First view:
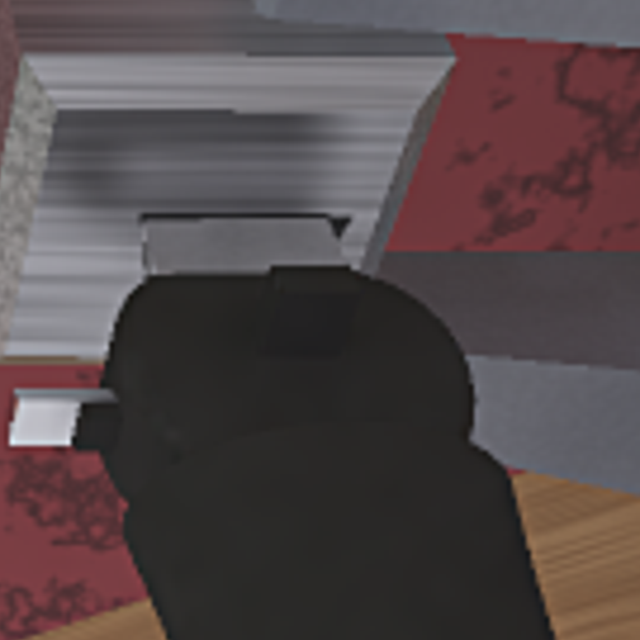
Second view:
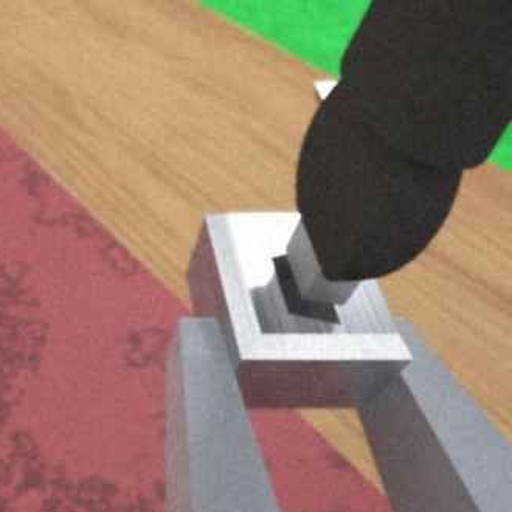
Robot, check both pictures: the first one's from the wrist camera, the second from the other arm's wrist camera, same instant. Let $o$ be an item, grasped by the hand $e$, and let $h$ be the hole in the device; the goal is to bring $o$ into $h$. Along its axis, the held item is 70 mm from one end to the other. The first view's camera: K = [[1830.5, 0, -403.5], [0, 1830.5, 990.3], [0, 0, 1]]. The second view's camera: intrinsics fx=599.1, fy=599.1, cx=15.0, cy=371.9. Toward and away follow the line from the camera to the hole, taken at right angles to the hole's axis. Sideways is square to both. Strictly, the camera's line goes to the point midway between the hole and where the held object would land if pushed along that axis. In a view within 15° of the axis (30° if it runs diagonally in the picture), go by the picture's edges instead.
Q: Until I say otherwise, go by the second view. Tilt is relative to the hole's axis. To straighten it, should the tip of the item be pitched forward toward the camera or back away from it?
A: The tip should be pitched forward toward the camera.
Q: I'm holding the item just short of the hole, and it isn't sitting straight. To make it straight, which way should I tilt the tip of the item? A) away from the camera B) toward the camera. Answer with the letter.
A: B
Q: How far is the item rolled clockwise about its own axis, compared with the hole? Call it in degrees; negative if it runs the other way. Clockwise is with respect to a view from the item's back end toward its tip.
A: -1.0
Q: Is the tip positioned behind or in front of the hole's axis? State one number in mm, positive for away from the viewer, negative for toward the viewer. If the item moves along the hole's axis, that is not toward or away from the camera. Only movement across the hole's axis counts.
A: 2
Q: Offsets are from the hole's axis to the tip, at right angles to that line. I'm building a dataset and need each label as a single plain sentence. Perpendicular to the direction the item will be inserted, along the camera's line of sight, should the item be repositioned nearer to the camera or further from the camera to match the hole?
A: It should be repositioned nearer to the camera.
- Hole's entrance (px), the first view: x=233, y=259
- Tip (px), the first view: x=223, y=251
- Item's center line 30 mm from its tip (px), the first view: x=325, y=541
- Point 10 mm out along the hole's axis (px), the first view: x=263, y=342
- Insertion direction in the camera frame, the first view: [0.01, -0.80, 0.60]
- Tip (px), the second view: x=310, y=273
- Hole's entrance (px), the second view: x=302, y=284
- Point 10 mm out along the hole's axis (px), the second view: x=333, y=232
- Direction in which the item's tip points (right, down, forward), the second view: [0.02, 0.54, 0.84]
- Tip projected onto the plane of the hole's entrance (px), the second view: x=308, y=277
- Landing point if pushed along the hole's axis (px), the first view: x=220, y=244
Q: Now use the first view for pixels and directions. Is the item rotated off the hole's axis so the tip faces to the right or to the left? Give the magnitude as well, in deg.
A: Left, 0.1°
